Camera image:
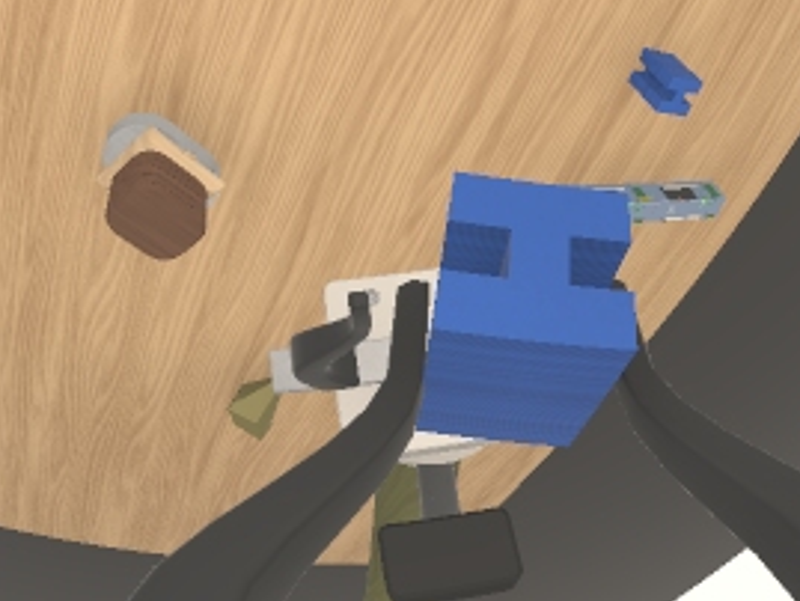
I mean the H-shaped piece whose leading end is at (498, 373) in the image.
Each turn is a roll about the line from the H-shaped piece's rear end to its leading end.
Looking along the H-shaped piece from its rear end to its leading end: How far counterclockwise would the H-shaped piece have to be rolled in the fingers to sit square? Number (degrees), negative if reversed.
6
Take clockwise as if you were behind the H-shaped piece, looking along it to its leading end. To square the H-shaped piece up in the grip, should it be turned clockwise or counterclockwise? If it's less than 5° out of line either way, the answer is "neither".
Counterclockwise
